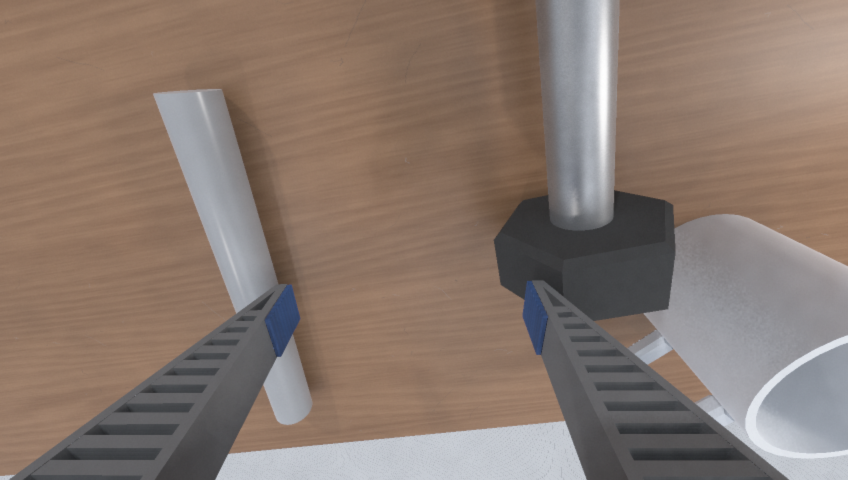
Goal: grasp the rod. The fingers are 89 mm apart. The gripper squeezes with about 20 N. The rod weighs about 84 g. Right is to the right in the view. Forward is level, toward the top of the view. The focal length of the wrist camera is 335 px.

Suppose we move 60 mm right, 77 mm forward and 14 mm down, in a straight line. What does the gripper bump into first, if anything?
The dumbbell

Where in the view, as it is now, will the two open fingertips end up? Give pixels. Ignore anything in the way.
(456, 86) and (739, 77)

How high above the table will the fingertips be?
42 mm
